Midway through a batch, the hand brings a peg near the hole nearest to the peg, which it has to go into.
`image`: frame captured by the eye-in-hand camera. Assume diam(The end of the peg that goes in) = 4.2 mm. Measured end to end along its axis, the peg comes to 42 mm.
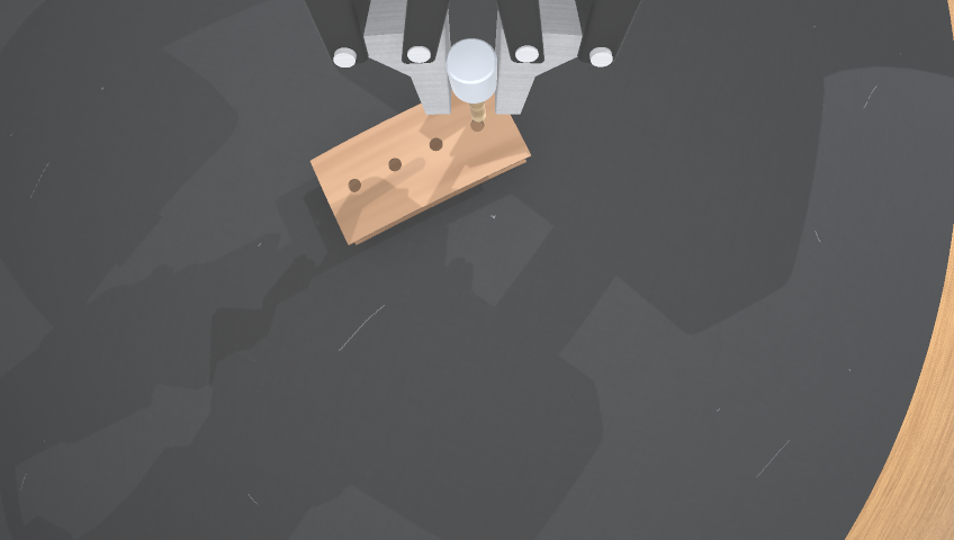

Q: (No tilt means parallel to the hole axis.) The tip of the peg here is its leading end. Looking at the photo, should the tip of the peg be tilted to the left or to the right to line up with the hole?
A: To the left.
